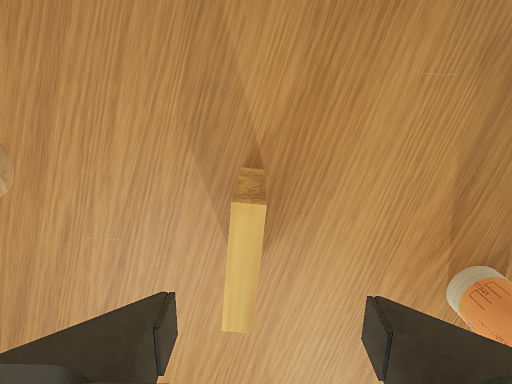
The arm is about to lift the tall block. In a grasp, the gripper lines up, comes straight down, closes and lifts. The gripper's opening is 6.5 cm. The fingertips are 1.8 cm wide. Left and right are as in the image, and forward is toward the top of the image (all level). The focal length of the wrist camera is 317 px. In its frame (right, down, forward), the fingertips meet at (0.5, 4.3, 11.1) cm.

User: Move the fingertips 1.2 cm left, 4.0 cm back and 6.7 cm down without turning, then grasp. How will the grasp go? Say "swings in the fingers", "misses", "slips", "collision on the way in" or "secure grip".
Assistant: secure grip
